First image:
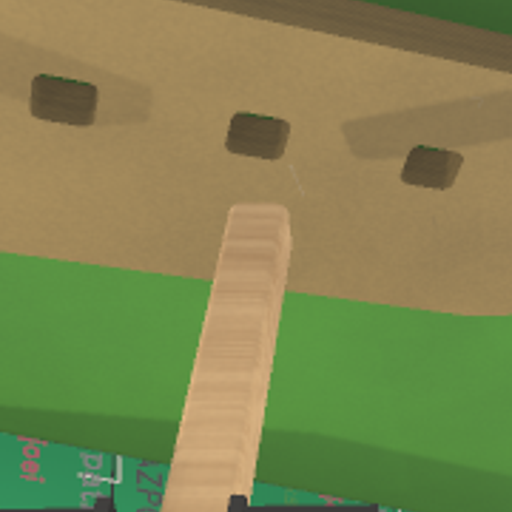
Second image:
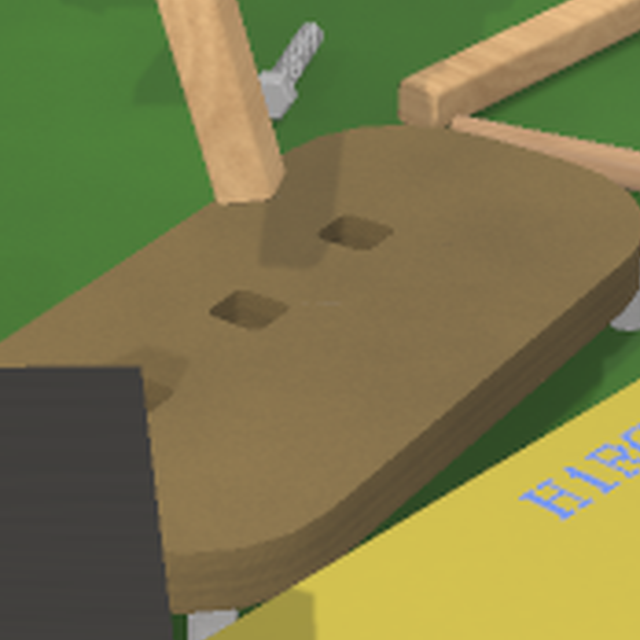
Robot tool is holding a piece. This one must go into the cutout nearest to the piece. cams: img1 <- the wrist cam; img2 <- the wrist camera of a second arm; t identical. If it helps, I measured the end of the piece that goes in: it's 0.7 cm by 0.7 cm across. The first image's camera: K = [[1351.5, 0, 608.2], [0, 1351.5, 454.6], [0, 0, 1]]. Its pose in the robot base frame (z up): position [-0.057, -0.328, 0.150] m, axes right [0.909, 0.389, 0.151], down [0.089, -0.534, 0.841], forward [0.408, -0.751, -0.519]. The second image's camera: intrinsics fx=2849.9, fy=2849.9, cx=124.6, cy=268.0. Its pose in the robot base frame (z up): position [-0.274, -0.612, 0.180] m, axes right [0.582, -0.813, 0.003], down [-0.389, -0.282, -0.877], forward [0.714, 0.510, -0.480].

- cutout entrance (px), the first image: (257, 136)
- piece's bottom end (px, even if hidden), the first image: (261, 226)
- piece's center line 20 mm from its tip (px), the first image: (242, 323)
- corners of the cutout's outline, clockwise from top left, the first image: (233, 109), (293, 121), (281, 161), (223, 151)
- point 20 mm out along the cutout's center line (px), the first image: (260, 253)
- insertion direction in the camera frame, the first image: [-0.15, -0.84, 0.52]
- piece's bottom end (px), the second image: (252, 189)
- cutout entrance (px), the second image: (249, 309)
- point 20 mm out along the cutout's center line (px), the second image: (253, 155)
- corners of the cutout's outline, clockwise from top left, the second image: (203, 313), (240, 287), (294, 306), (258, 332)
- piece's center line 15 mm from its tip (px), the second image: (218, 74)
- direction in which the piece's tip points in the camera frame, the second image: [0.27, 0.84, 0.47]
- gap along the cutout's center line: 15.6 mm
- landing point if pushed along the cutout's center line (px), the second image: (248, 308)
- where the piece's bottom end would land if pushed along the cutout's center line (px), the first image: (259, 135)
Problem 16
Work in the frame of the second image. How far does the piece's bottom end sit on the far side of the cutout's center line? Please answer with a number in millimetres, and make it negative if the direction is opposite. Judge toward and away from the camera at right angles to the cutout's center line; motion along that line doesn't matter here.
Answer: 0.2
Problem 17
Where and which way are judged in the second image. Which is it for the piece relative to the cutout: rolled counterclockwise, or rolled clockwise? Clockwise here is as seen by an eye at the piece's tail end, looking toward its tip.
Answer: counterclockwise
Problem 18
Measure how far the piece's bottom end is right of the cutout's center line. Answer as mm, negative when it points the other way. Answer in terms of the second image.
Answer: -0.1
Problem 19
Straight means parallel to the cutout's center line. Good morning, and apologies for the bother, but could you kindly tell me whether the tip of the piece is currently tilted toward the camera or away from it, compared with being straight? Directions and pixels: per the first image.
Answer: Away
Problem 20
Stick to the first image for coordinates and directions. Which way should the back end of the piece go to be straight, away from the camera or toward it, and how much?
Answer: Away from the camera, 14 degrees.
